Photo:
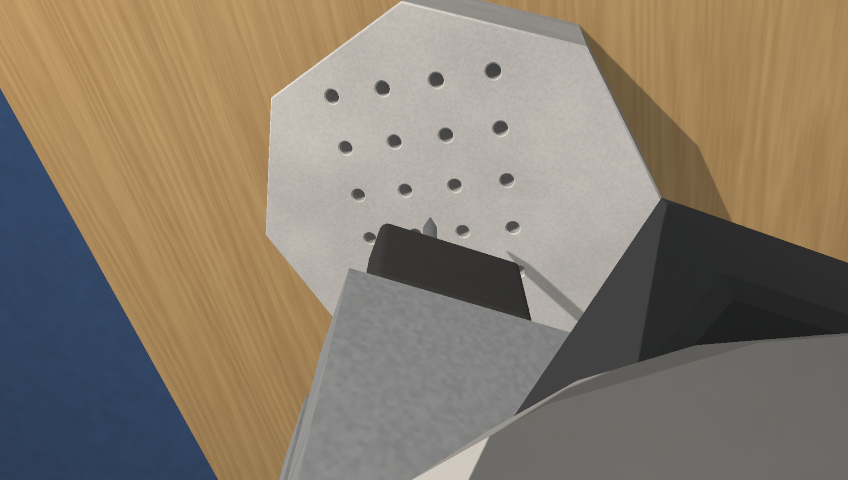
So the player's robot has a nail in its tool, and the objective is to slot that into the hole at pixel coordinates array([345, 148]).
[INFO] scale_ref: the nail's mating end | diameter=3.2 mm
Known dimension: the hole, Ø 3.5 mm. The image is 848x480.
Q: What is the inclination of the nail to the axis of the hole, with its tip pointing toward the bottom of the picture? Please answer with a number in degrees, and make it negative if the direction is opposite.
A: -3
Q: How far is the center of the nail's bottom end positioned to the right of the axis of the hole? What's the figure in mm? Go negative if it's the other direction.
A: +26.5
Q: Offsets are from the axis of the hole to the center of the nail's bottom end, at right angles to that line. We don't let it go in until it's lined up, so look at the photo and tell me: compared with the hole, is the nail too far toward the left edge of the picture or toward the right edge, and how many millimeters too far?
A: Toward the right edge, 26.5 mm
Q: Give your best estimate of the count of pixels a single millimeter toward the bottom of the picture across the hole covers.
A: 3.6
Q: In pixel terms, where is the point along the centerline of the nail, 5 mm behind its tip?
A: [430, 229]
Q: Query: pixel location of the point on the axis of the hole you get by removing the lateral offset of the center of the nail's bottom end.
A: [320, 173]
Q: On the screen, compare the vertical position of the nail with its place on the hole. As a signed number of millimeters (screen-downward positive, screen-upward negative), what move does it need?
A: -8.9 mm
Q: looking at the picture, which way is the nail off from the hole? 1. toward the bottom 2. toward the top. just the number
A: 1
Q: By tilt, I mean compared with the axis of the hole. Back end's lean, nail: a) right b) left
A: a
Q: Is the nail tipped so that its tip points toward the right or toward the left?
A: Its tip points toward the left.
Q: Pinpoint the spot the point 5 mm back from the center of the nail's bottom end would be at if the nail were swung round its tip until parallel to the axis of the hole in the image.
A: [425, 228]
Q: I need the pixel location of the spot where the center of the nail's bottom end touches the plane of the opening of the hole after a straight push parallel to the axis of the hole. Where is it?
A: [443, 187]
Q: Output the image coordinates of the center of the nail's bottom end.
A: [430, 218]
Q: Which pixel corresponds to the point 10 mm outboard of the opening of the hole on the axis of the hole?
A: [332, 161]
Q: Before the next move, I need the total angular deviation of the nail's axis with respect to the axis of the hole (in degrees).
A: 11°
